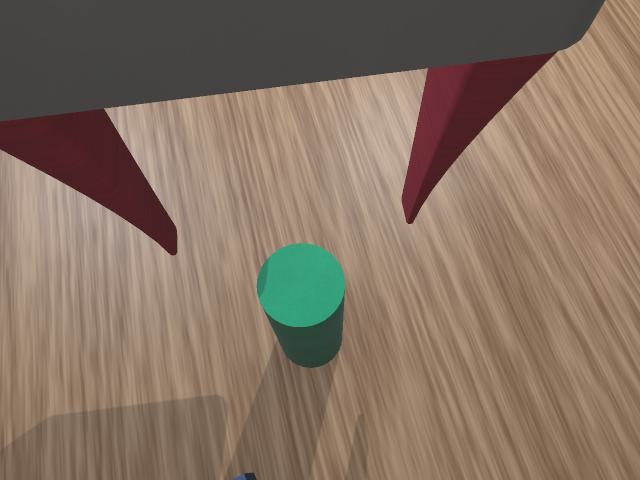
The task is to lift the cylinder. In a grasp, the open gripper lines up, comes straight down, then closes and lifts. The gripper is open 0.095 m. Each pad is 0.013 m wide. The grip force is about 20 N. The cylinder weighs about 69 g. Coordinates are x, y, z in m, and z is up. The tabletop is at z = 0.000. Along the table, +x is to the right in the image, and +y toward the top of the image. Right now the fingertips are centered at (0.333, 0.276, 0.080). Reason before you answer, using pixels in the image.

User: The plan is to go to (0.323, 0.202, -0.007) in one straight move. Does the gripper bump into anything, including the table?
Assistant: Path of the gripper's tip: (291, 226) to (281, 429)
Height above the table: 0.080 m to -0.007 m
After 0.107 m, a finger hits the table at (188, 443).
Answer: Yes
